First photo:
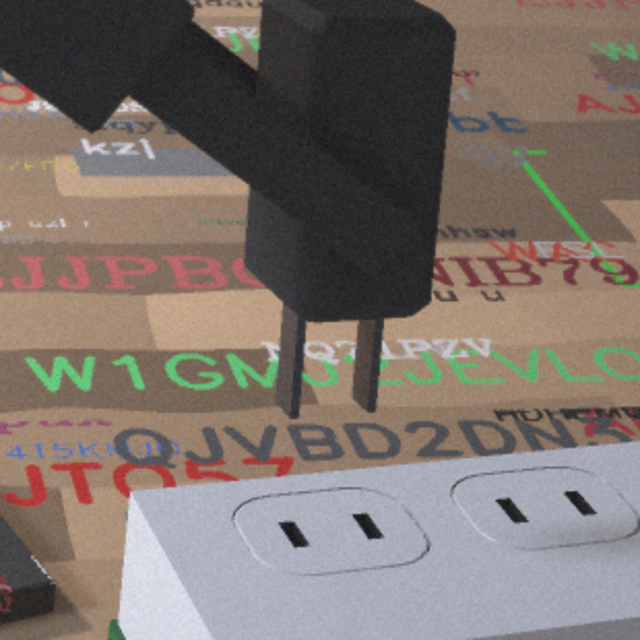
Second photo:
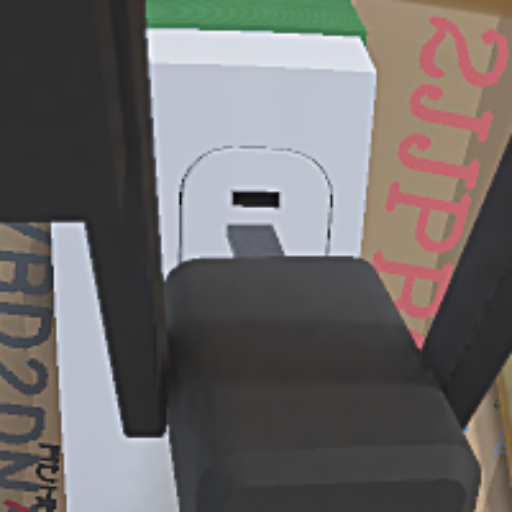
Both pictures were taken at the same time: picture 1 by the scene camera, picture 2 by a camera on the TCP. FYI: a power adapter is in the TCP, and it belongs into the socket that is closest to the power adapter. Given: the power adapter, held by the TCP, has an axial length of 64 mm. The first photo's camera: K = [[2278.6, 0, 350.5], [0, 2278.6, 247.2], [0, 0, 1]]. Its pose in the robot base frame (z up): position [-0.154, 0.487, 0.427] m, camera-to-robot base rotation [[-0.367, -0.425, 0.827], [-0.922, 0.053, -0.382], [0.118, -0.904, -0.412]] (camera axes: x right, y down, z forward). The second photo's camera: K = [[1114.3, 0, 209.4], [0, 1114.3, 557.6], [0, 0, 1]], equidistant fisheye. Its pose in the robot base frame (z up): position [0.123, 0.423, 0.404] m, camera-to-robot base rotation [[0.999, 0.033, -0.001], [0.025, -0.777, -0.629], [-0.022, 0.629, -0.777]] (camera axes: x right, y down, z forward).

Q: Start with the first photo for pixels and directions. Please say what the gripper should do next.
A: Swing the power adapter's back end 2.6° right and 7.1° toward the camera, pivoting on its tip. Move the power adapter 0.3 cm right and 0.3 cm away from the camera. Then slide it straight in.
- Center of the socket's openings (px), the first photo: (331, 530)
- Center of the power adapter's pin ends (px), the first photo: (325, 409)
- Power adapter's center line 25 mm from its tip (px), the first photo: (338, 254)
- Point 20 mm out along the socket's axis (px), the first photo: (346, 420)
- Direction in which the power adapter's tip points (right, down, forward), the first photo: [-0.08, 0.95, 0.30]
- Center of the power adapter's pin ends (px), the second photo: (246, 269)
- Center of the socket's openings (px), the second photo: (254, 235)
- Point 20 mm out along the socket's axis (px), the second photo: (256, 288)
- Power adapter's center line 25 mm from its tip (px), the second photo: (275, 355)
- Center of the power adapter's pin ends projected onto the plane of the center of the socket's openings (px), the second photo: (245, 209)
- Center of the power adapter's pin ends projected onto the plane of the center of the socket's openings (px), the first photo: (308, 538)
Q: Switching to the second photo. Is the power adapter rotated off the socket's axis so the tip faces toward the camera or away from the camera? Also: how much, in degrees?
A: 1.2° toward
